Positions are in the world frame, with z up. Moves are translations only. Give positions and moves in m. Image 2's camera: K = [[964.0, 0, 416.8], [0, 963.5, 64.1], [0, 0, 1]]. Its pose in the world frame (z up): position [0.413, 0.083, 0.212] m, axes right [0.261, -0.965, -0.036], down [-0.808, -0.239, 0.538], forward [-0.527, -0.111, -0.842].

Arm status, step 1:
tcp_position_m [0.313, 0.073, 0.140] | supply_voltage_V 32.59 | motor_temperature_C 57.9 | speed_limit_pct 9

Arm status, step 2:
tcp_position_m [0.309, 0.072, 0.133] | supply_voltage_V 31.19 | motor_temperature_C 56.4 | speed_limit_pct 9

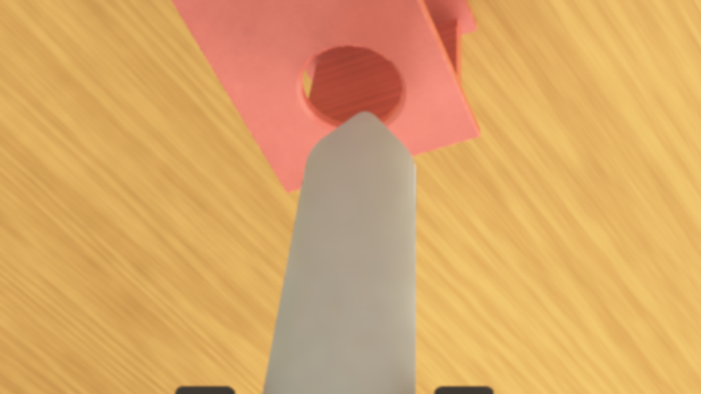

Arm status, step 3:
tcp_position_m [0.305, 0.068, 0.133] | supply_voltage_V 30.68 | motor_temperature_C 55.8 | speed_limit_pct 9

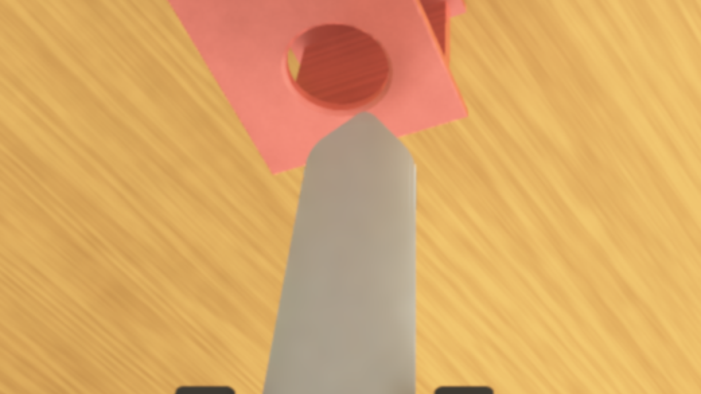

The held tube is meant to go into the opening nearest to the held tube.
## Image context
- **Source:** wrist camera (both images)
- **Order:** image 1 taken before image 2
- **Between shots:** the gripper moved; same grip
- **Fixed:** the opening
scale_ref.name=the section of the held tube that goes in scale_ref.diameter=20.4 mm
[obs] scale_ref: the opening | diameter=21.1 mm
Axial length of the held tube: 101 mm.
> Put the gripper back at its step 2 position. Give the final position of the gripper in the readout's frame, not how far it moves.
[0.309, 0.072, 0.133]
